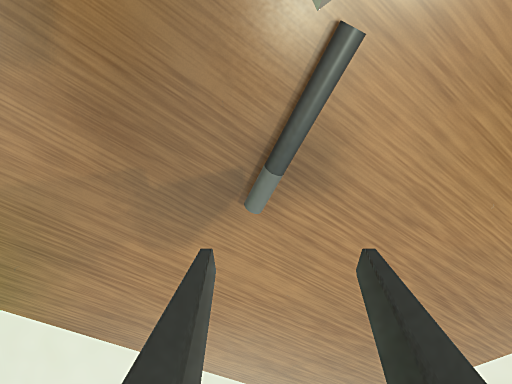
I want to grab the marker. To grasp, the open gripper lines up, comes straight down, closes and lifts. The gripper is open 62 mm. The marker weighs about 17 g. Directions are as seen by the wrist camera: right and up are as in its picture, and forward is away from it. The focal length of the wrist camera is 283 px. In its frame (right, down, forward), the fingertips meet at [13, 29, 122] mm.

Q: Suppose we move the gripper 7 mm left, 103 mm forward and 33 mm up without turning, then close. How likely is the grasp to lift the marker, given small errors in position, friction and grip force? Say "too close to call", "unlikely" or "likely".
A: likely
